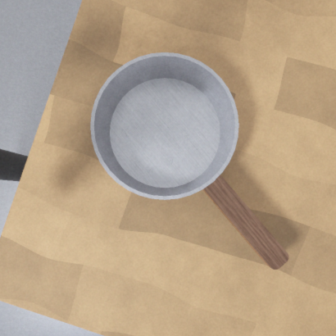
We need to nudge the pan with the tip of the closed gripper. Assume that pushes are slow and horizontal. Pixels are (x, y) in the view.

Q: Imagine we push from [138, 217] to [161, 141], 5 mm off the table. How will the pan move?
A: It slides, and turns clockwise by about 5° (seen from above).
